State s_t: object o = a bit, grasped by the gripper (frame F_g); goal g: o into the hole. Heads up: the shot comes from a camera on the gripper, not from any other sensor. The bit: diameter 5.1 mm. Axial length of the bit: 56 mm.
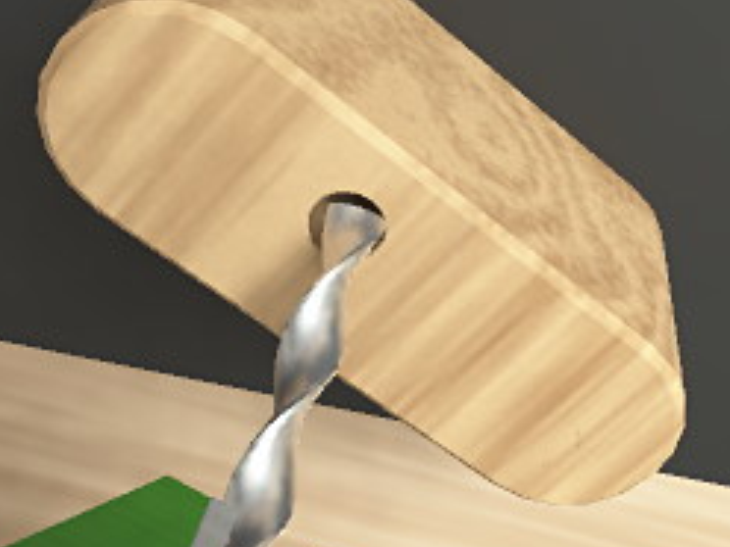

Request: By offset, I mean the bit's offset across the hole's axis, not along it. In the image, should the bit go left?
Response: Yes
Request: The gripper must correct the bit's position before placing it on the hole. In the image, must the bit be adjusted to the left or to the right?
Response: To the left
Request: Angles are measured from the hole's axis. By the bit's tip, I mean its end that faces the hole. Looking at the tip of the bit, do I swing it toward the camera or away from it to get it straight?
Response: Away
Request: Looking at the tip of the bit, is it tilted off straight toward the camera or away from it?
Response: Toward
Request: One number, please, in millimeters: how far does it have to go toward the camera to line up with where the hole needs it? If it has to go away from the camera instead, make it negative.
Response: -2.5 mm
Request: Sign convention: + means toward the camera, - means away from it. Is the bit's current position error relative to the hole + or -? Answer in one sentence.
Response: The error is +.
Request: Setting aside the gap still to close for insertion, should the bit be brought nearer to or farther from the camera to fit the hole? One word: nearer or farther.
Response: farther
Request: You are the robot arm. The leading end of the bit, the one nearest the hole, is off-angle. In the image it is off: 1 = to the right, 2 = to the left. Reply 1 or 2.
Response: 1
